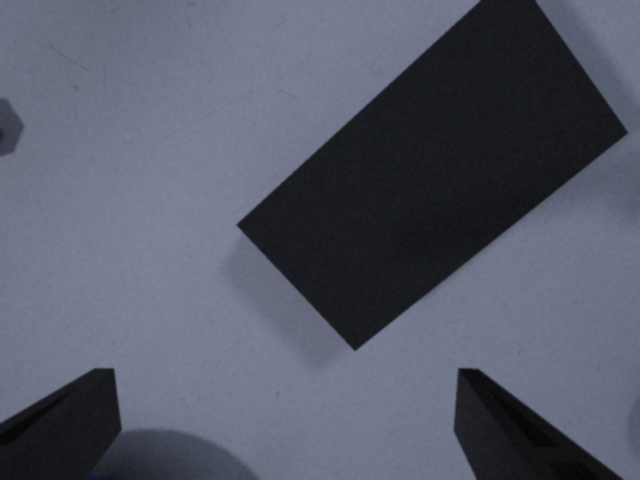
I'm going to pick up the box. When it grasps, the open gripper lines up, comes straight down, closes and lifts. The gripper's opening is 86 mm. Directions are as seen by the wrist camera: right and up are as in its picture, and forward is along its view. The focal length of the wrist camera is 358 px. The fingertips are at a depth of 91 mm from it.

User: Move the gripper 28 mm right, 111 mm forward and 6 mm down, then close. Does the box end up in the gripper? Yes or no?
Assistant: No
